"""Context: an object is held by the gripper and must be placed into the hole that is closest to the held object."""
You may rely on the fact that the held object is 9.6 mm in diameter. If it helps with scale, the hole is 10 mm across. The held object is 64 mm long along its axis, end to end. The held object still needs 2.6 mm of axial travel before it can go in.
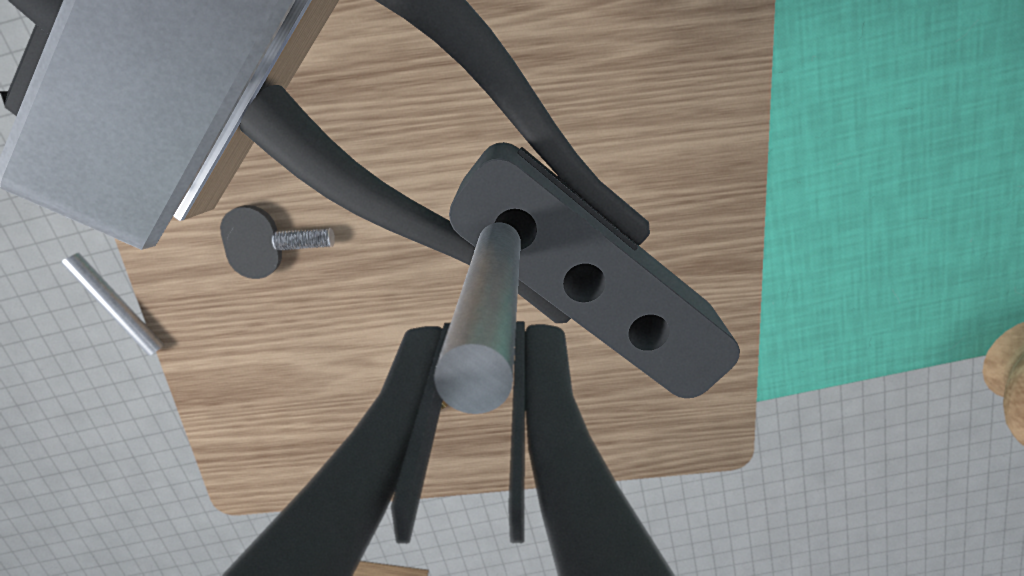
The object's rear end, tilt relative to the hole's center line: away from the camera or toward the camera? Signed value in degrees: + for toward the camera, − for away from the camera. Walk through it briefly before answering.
If it were straight, the object would be seen about 19° from end-on
It's seen about 15° from end-on
Its rear end leans 19 - 15 = 4° toward the camera, so its tip points away from the camera
Answer: 4
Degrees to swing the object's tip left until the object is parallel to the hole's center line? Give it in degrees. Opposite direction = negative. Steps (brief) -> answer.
Tip at (499, 243)
50 mm back along its center line: (482, 333)
If it were straight, that would be at (484, 354)
The difference has a component of 4.0 px left
At about 6.87 px/mm, that's 4.0 / 6.87 = 0.6 mm
Its rear end leans asin(0.6 / 50) = 1° that way, so its tip points right
Answer: 1
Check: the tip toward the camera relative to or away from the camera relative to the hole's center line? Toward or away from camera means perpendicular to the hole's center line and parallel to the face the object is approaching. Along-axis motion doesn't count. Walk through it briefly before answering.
Tip at (499, 243), hole at (515, 229)
Gap along the axis ≈ 2.6 mm
Pushed straight in, it lands at (499, 239)
Its miss has a component of 11.1 px away from the camera
Scale that way ≈ 4.16 px/mm
Offset = 11.1 / 4.16 = 2.7 mm
Answer: Away
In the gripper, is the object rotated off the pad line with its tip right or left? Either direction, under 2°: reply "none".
none
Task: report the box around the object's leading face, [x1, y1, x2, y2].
[478, 222, 520, 263]
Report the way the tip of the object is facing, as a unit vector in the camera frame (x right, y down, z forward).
[0.03, -0.33, 0.94]
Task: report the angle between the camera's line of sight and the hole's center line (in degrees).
18°
